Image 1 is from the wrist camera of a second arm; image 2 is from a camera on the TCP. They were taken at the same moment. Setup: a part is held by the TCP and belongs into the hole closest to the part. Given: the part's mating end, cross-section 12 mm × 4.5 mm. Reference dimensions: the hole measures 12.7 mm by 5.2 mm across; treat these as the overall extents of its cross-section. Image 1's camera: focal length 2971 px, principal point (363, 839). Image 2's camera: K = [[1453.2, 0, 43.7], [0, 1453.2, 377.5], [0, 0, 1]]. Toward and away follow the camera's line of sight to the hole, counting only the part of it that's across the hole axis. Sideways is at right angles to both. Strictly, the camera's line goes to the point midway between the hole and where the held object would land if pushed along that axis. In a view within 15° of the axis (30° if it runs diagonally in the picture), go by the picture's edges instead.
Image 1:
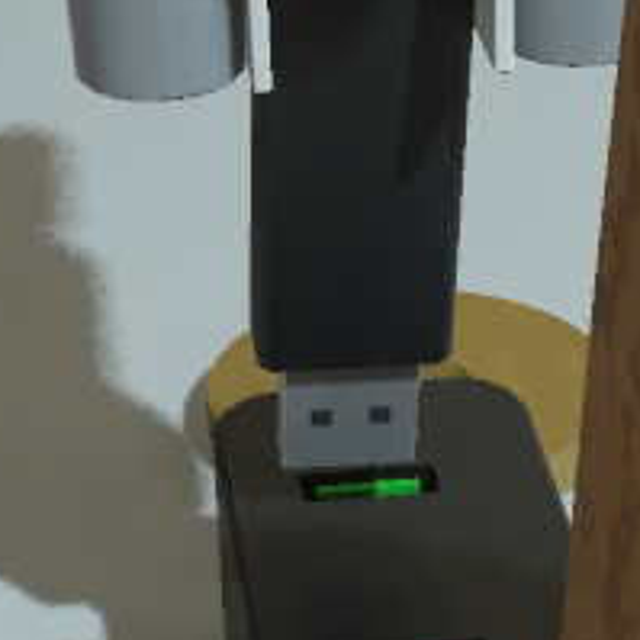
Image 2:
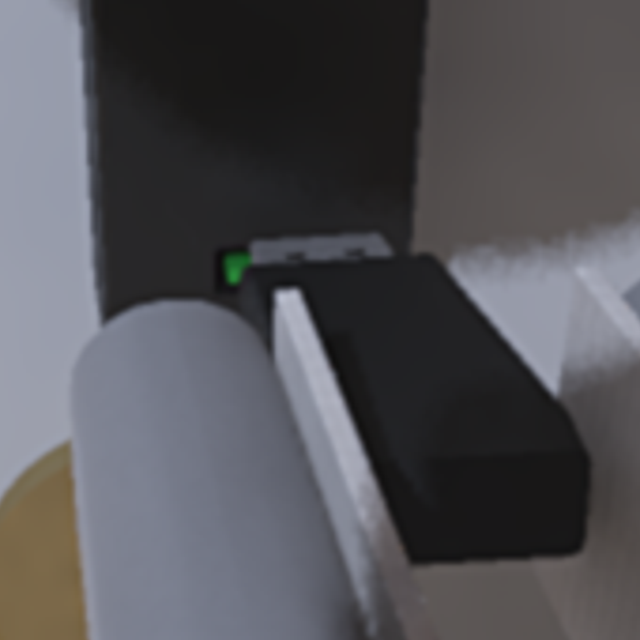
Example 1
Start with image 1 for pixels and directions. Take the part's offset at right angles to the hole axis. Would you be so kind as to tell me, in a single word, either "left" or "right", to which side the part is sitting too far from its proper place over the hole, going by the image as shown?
left

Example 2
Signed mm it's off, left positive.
2.0 mm

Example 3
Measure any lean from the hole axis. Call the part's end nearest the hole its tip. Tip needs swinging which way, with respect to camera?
Toward the camera.

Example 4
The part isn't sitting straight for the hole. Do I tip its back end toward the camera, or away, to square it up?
Away

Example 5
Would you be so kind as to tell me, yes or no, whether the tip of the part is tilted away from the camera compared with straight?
Yes

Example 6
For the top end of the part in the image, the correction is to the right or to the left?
left

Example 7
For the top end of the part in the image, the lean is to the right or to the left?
right

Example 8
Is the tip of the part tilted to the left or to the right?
The tip is tilted to the left.

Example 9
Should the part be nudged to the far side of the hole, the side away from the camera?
Yes
